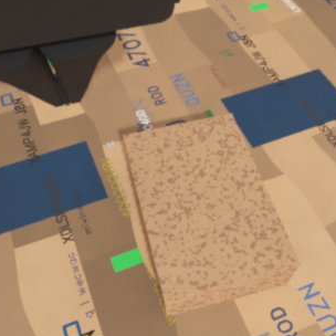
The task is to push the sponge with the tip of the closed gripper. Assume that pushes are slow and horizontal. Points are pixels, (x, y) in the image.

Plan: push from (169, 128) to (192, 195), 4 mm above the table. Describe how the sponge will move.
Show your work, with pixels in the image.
In the image, it goes mostly down.
The center of mass is at (201, 207). Projected to the push's height, it's at (201, 217).
The push's line passes through the center of mass.
Pushing down, through the center of mass, slides it with almost no turn.
Answer: It slides along with almost no turn.
